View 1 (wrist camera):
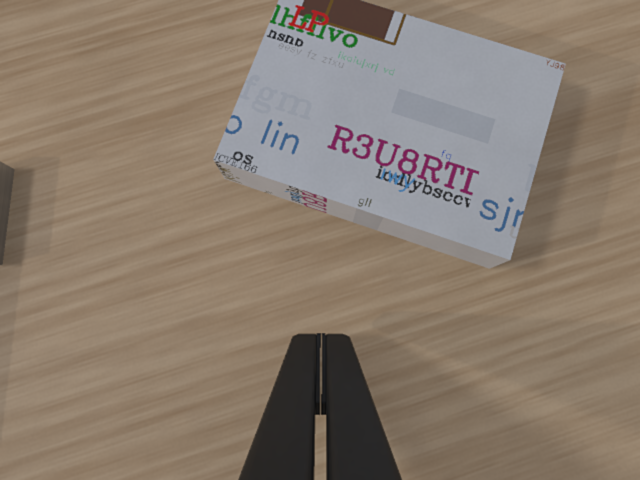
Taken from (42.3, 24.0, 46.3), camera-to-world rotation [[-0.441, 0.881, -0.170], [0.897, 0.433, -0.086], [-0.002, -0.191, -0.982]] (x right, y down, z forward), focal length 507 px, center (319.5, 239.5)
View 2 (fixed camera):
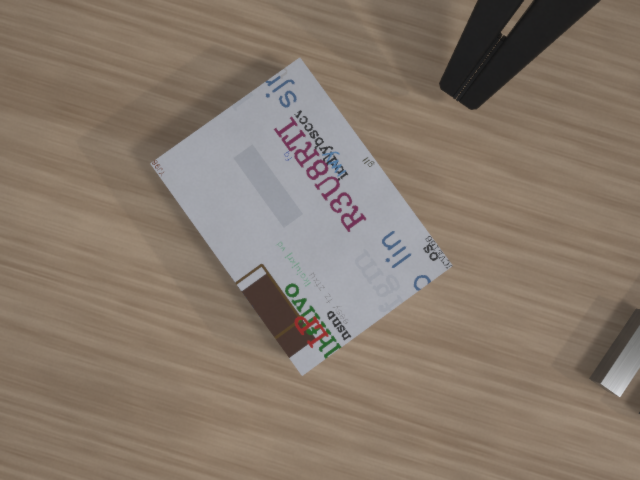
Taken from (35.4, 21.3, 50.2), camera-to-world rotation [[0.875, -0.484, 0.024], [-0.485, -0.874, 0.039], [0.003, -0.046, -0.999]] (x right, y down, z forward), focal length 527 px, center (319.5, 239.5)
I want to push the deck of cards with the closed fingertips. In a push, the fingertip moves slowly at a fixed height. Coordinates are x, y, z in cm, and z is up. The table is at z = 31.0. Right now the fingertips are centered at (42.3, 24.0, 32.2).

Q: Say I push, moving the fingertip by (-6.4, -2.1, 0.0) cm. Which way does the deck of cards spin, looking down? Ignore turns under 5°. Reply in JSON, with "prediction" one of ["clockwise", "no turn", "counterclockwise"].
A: {"prediction": "clockwise"}

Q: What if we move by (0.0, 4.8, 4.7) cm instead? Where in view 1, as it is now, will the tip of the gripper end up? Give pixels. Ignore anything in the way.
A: (568, 462)

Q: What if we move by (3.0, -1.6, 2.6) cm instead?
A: (191, 432)

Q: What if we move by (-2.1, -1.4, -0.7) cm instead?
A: (309, 253)
